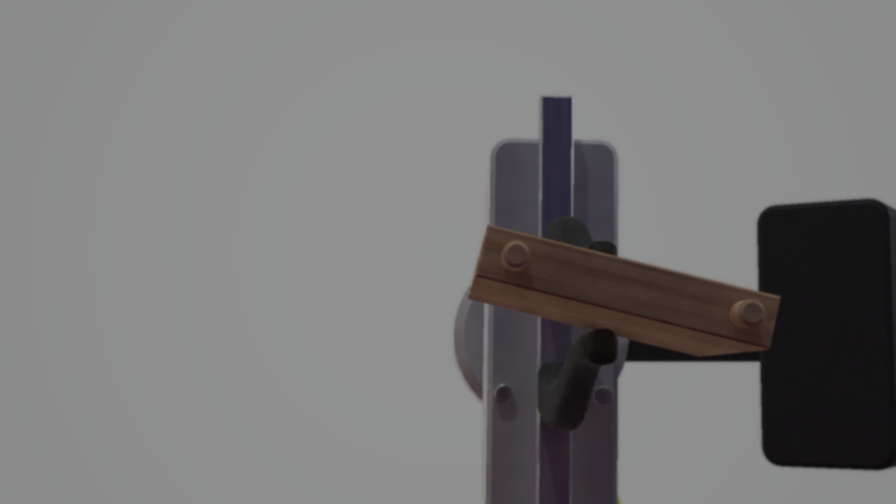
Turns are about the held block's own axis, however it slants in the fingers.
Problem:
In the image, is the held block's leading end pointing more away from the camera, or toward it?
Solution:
toward
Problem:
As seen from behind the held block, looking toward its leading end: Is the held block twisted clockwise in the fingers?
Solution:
no
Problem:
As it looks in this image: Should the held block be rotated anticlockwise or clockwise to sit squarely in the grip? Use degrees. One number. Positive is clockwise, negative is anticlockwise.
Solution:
-13
